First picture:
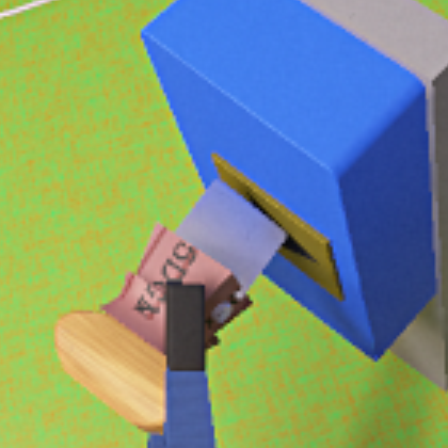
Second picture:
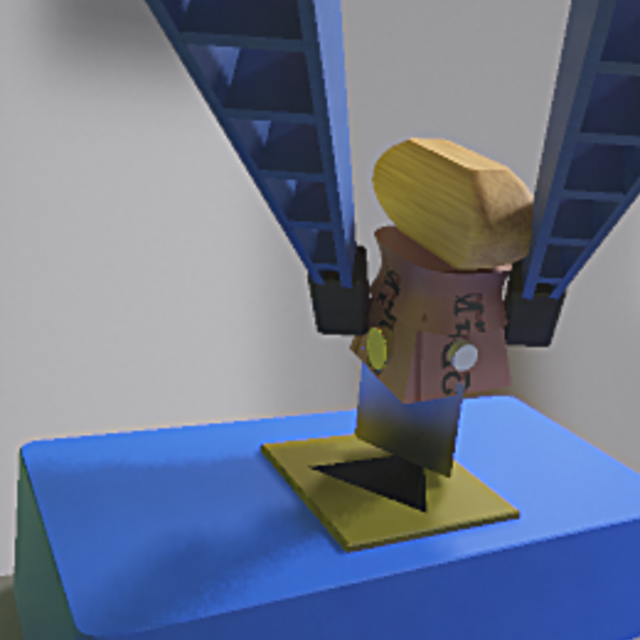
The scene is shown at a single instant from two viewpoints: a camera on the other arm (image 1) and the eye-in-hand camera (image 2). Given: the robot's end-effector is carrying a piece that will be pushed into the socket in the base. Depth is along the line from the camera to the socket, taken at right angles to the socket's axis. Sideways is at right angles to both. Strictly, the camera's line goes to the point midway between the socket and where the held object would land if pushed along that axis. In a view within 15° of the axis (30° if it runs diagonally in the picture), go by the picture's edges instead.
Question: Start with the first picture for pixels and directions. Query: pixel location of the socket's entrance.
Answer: (277, 231)
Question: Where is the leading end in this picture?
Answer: (247, 208)
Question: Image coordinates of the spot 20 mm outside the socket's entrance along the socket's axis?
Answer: (230, 279)
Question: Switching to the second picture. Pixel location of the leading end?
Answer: (418, 445)
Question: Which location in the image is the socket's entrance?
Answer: (386, 475)
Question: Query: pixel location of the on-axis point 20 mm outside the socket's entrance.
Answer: (398, 389)
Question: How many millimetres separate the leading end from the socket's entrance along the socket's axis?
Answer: 2.9 mm
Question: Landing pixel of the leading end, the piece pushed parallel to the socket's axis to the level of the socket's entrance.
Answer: (416, 457)
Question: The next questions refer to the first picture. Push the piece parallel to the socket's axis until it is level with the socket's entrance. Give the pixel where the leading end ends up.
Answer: (254, 201)
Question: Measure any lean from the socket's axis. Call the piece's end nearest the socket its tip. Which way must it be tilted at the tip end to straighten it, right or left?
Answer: right
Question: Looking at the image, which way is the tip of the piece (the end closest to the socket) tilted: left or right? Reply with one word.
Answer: left
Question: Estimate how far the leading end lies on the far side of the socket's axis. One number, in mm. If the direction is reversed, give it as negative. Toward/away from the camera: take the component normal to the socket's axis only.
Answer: -7.5
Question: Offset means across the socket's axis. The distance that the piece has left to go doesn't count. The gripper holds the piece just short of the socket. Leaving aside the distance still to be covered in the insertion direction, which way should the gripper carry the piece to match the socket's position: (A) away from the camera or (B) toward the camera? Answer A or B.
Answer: A
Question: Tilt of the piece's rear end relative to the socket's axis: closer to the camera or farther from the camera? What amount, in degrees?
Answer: Farther, 2°
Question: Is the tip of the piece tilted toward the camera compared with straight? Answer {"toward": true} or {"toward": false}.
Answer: {"toward": true}
